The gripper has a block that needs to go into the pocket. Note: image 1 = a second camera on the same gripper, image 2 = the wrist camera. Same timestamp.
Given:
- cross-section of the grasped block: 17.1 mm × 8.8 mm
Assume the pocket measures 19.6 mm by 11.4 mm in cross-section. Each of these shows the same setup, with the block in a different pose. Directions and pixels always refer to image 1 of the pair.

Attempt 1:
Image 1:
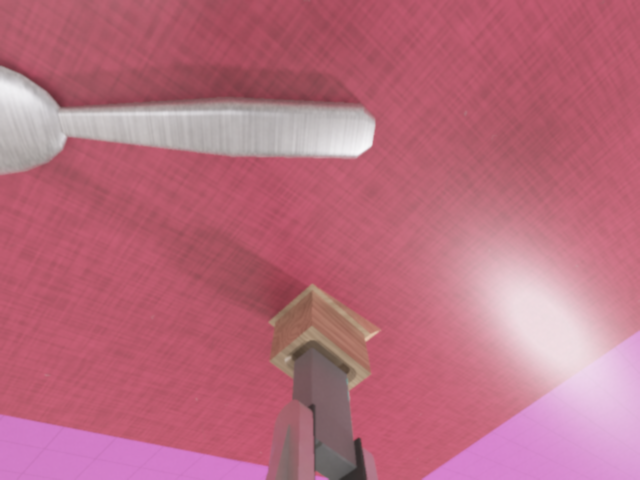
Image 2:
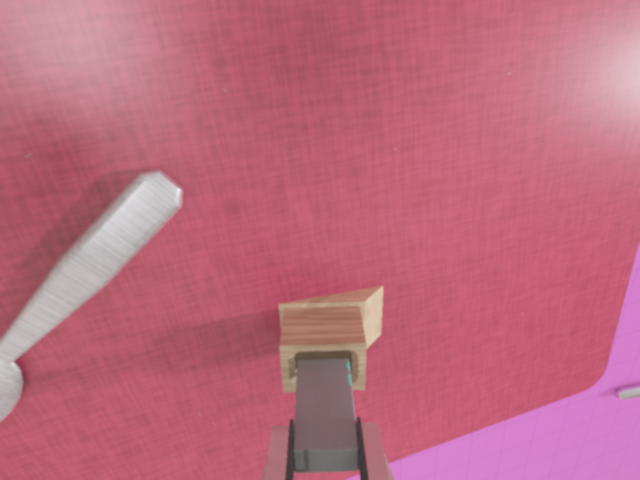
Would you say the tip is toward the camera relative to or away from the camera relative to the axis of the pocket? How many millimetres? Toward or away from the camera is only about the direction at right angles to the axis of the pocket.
0.0 mm
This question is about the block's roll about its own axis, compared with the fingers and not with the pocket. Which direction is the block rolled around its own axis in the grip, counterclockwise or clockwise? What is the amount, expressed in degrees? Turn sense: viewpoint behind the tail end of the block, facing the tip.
0 deg
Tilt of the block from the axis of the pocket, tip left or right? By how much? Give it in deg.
0 deg
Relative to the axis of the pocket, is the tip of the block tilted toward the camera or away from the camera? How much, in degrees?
0 deg
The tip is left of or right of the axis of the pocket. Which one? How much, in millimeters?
0.0 mm
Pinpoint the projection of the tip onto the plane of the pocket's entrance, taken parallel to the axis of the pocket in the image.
[320, 367]

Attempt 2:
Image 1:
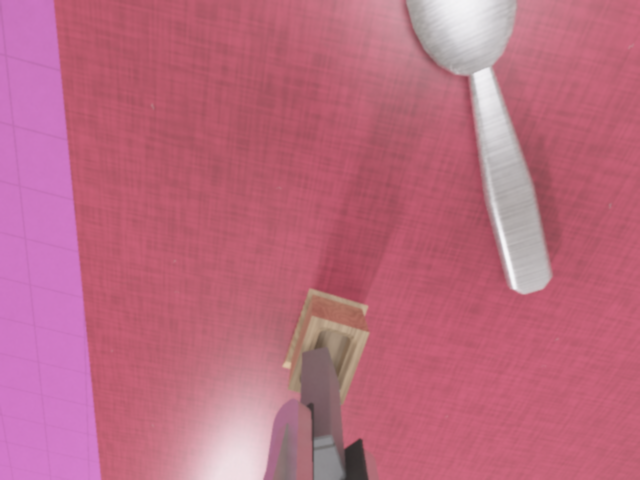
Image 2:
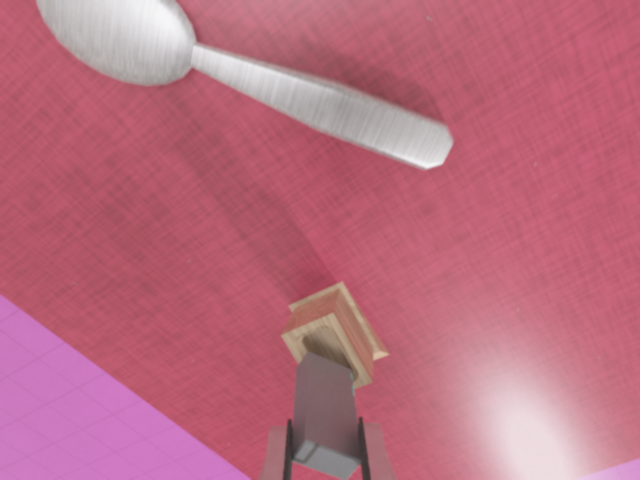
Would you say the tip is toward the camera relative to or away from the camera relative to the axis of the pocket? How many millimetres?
1.2 mm away
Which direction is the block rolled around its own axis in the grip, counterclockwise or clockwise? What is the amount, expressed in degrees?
30 deg clockwise
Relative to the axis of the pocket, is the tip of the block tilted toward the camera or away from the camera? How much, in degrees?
13 deg toward
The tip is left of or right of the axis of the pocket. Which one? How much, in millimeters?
2.4 mm left
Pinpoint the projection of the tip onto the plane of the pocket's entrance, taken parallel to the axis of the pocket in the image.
[321, 365]

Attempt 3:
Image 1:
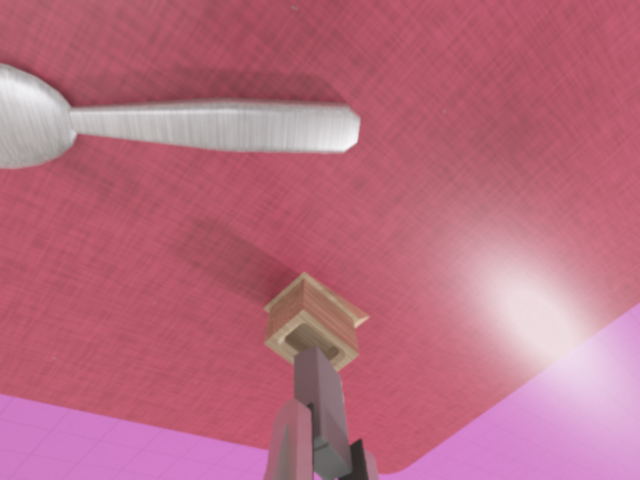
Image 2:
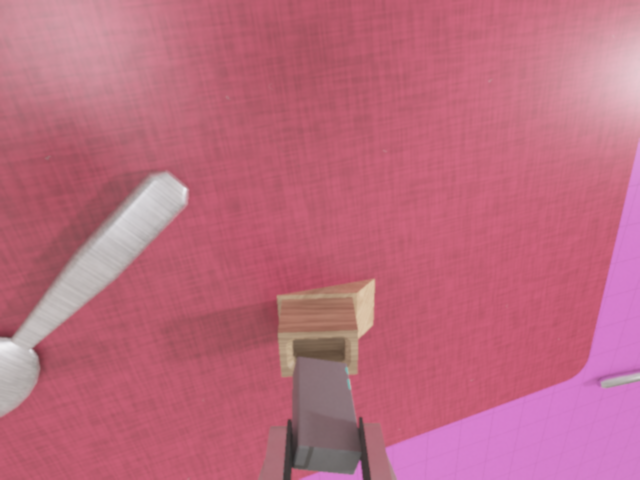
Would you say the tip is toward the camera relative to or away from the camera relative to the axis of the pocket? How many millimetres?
1.8 mm toward
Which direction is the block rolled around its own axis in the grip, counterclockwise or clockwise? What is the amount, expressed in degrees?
15 deg clockwise
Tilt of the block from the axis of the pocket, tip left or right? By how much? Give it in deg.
2 deg left
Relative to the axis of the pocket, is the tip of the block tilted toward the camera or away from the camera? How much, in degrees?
1 deg toward
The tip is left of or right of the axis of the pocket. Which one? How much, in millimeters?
1.9 mm right
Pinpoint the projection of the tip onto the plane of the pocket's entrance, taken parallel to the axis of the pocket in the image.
[317, 345]

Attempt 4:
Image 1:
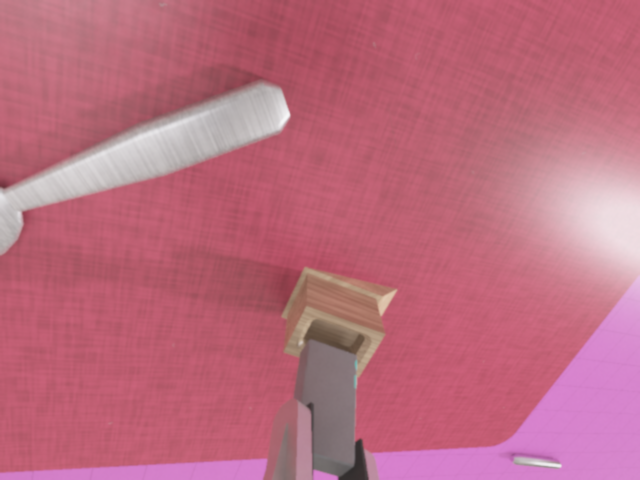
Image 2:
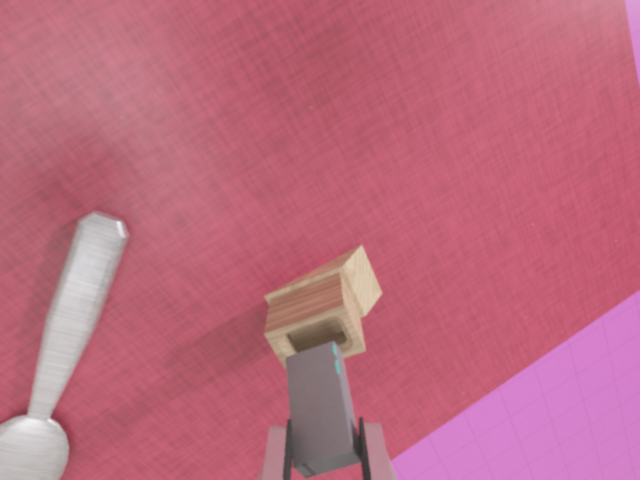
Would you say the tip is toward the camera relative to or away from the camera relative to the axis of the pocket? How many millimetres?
1.1 mm away
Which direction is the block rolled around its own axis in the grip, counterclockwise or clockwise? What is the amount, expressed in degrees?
20 deg counterclockwise
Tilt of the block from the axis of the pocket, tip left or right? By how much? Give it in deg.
7 deg right
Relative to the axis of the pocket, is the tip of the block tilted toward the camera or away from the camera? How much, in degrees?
14 deg toward
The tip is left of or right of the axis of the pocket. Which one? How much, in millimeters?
2.0 mm left
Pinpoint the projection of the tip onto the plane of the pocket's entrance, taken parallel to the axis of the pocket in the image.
[328, 346]

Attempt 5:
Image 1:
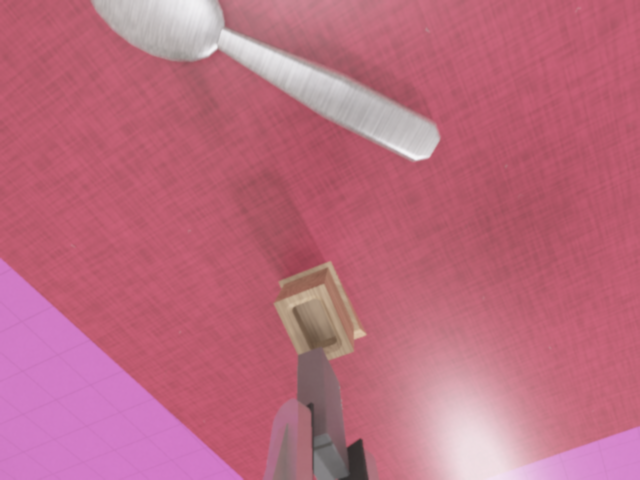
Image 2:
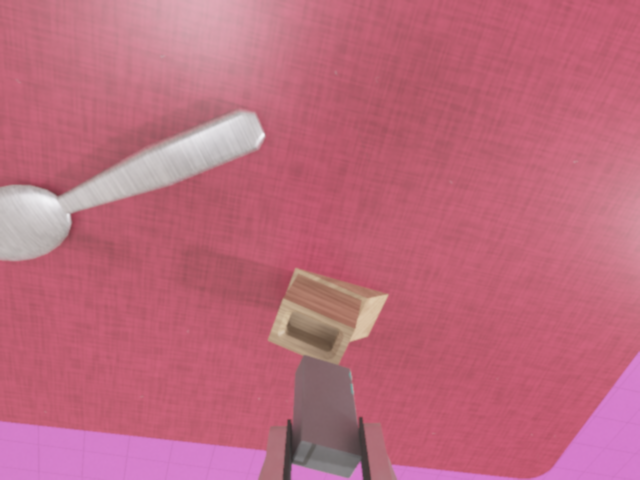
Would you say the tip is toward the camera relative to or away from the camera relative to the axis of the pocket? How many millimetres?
7.1 mm away
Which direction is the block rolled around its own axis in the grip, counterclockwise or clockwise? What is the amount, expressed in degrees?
23 deg clockwise
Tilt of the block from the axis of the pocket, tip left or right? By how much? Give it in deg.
9 deg left
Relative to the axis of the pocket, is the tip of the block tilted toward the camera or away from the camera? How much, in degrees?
9 deg toward
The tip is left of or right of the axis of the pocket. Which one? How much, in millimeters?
4.5 mm right
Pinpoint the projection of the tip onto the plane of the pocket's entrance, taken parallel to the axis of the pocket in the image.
[322, 347]

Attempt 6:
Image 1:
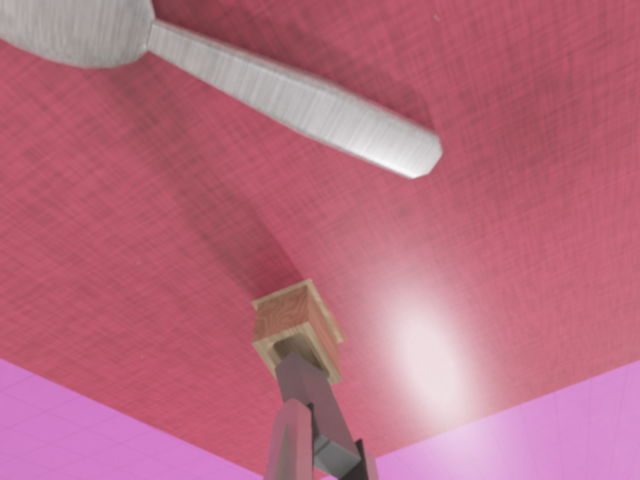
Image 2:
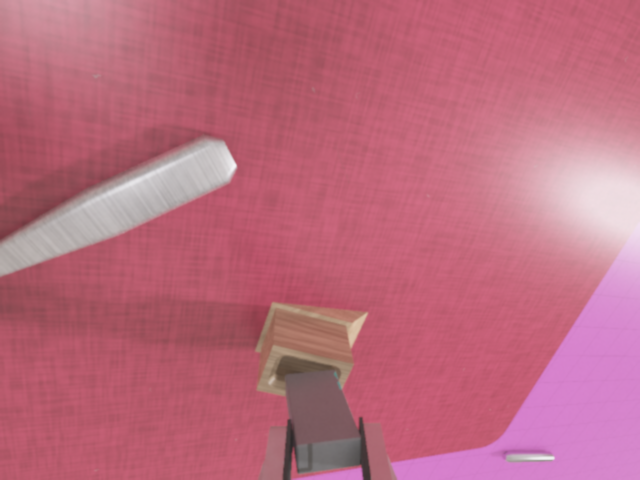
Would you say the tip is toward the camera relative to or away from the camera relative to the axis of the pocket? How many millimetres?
2.1 mm away
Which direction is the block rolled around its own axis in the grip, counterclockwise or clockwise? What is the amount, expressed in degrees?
1 deg clockwise
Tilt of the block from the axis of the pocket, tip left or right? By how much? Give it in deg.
13 deg left
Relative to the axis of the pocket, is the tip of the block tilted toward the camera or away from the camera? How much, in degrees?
4 deg away
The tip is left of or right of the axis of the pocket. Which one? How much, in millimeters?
0.5 mm right
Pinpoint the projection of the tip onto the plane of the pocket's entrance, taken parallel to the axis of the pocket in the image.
[300, 367]
